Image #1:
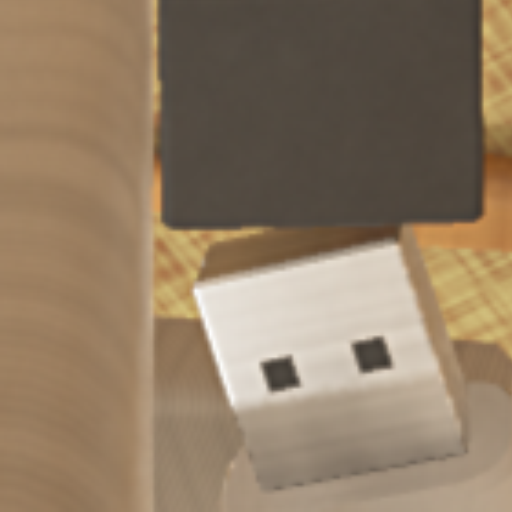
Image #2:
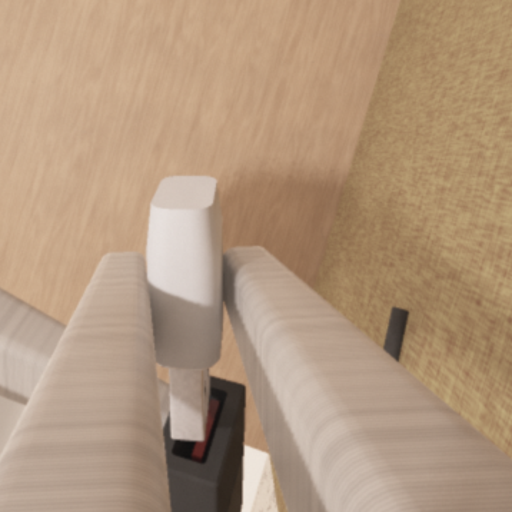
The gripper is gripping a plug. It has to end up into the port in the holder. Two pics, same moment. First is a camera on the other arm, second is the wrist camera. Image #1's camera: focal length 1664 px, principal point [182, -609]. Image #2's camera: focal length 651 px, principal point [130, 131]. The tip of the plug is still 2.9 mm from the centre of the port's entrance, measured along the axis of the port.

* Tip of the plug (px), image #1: [298, 241]
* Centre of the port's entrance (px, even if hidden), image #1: [316, 181]
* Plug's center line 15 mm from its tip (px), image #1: [385, 501]
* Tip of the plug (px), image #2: [191, 413]
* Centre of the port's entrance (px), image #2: [200, 421]
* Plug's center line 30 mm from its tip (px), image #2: [186, 213]
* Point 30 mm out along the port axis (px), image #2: [196, 264]
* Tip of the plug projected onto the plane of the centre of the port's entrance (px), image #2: [192, 426]
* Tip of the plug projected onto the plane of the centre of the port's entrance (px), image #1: [297, 191]

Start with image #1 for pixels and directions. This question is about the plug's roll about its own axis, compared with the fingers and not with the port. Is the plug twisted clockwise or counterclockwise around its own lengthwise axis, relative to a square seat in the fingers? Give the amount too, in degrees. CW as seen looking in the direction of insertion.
Clockwise, 11 degrees

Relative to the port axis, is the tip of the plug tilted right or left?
Left

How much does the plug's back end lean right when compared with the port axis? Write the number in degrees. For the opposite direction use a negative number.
+18

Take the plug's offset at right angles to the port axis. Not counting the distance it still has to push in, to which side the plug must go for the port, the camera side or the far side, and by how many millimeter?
To the far side, 1.0 mm.

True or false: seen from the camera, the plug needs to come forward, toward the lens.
False

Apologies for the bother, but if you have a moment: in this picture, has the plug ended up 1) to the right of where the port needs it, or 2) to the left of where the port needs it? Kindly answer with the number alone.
2

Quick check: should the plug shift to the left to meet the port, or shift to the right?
It should shift to the right.

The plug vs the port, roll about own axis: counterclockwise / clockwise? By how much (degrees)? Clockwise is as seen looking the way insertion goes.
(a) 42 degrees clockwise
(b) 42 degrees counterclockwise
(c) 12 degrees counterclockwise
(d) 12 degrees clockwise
c

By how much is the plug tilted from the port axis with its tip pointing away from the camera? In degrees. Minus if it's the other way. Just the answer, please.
+4

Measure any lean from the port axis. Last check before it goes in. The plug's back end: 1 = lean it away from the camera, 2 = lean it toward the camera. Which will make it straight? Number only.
1

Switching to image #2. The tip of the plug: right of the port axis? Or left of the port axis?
Left

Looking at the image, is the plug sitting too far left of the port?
Yes
